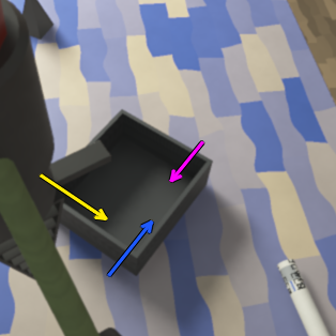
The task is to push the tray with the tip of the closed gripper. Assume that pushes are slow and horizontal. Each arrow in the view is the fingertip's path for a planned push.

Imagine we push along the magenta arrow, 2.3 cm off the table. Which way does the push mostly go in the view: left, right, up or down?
down

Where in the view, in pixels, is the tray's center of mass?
(128, 191)

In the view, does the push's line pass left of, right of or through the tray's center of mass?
Right of it

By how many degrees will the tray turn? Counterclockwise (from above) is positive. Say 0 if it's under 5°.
-14
